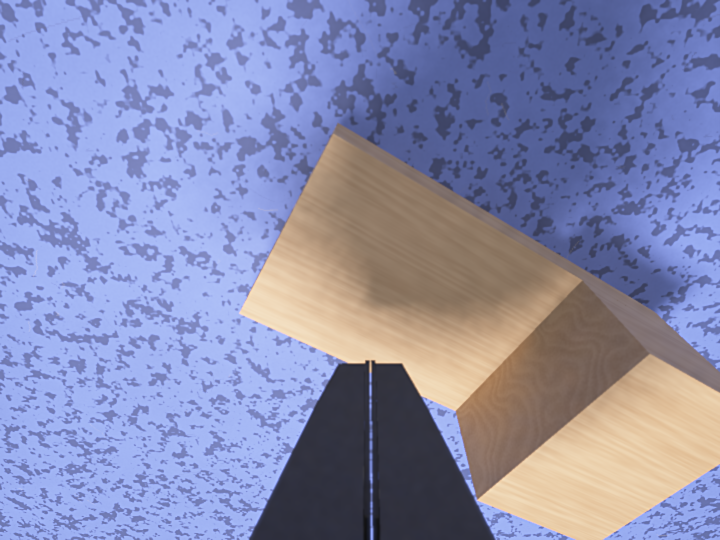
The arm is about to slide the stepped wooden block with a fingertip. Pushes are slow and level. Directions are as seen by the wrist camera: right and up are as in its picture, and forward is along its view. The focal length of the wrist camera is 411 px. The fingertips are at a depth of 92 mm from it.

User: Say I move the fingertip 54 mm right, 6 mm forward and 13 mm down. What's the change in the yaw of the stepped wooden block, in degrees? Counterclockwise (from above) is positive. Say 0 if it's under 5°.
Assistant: 0

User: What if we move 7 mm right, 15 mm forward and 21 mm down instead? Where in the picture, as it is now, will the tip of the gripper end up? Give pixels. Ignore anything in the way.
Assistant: (396, 444)

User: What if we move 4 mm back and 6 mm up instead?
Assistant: (370, 357)

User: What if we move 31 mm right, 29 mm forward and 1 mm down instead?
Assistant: (471, 357)

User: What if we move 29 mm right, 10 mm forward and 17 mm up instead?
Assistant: (484, 301)

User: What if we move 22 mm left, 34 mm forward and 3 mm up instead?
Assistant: (295, 339)

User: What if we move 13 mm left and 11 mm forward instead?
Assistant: (318, 368)

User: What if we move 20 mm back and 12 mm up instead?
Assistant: (373, 343)
